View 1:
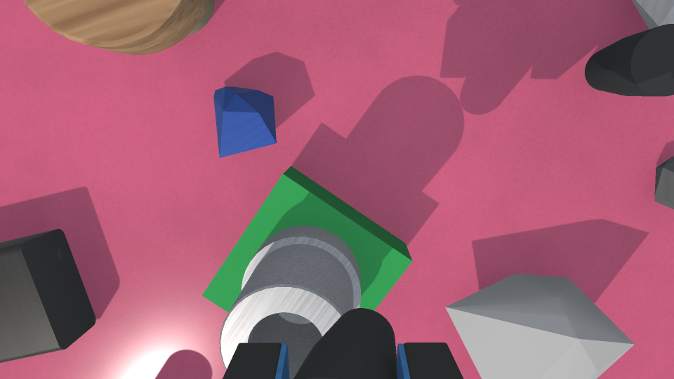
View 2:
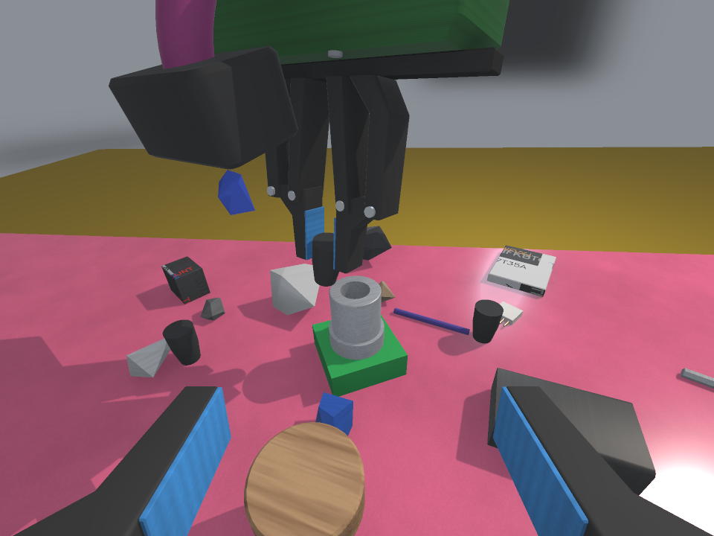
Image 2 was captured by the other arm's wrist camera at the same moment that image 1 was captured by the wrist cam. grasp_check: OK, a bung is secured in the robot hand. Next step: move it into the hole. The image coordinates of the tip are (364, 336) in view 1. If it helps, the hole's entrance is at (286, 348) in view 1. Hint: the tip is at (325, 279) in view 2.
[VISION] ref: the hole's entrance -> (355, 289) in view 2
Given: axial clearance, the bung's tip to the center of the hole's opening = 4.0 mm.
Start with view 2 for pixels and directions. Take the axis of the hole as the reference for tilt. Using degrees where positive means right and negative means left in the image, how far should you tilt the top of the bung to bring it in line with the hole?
-9.2°
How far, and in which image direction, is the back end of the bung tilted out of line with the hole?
9.2° to the right
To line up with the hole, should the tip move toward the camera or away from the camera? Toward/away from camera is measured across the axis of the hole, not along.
toward
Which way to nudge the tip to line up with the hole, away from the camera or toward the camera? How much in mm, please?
toward, 6.3 mm
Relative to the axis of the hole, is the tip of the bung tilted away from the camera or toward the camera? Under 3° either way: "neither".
away
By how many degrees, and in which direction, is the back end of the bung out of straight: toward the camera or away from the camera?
7.4°, toward the camera
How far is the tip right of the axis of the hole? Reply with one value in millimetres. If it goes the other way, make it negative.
-15.7
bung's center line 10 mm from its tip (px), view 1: (354, 367)
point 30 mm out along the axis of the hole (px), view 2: (353, 240)
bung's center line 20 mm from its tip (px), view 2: (328, 249)
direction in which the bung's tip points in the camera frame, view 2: [-0.14, 0.77, 0.62]
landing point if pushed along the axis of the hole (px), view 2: (325, 285)
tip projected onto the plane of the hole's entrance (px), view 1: (363, 326)
